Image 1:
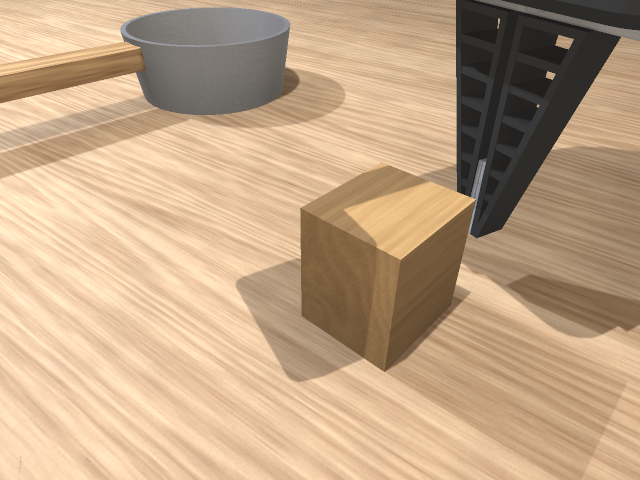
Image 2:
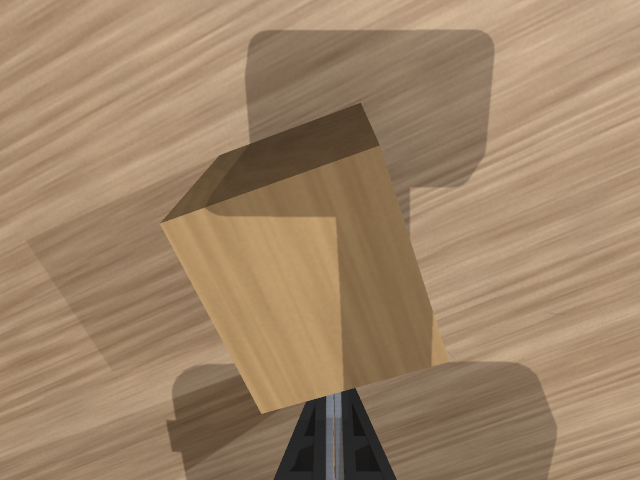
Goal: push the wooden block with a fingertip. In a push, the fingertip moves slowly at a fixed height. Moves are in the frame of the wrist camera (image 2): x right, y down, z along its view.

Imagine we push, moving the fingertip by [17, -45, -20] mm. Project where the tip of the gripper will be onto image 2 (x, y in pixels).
[412, 237]

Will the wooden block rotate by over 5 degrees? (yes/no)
yes
